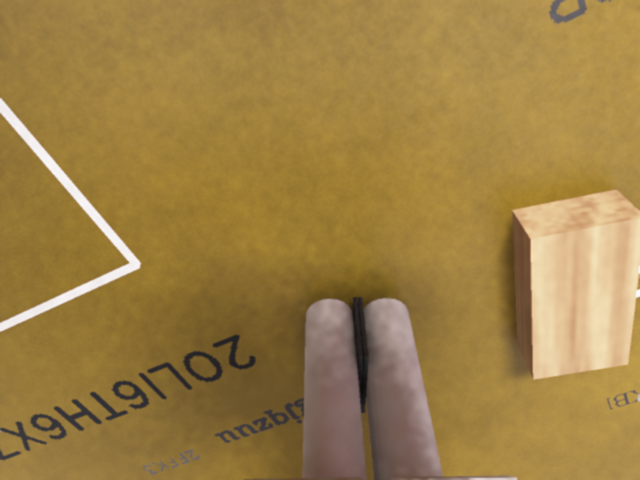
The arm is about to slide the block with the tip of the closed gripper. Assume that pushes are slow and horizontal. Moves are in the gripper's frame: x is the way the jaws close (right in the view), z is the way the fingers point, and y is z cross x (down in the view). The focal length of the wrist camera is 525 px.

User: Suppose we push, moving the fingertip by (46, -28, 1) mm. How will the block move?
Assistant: It slides, and turns clockwise by about 40° (seen from above).
